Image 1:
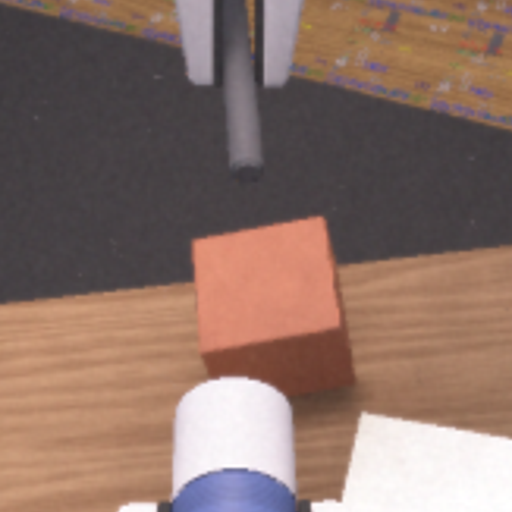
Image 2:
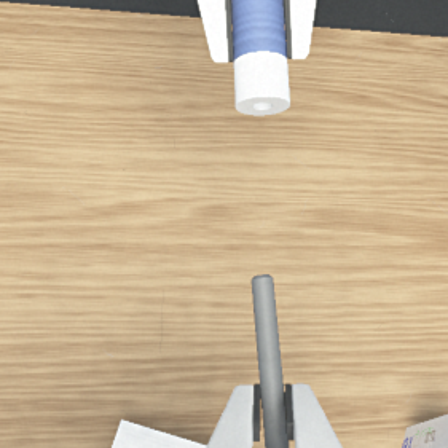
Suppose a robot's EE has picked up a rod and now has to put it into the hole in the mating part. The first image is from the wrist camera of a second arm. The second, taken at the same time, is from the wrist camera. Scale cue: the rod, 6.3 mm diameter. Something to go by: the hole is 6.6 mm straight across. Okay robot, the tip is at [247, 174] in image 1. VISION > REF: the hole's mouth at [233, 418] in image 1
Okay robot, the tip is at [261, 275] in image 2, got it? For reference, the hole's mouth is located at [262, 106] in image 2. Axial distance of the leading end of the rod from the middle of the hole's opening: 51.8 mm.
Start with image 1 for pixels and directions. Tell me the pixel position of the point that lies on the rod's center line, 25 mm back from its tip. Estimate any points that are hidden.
[240, 90]

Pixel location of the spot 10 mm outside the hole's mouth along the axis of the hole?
[233, 364]

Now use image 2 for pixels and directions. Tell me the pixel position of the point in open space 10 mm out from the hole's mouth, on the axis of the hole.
[264, 136]

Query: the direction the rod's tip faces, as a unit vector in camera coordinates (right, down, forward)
[-0.09, -0.92, 0.37]

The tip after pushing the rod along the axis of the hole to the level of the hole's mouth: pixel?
[253, 104]

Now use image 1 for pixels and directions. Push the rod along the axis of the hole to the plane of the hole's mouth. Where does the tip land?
[253, 411]

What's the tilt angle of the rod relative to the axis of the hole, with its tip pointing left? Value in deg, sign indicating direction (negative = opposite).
-2

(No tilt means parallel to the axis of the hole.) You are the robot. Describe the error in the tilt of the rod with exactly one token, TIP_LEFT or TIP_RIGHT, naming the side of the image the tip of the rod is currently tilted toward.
TIP_RIGHT

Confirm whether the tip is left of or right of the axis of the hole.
right

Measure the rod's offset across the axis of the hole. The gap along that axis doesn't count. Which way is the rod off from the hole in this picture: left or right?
right

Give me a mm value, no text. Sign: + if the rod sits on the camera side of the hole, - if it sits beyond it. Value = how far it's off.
1.5

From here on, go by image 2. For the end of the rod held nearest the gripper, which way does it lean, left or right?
right

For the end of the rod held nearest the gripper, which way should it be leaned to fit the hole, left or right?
left
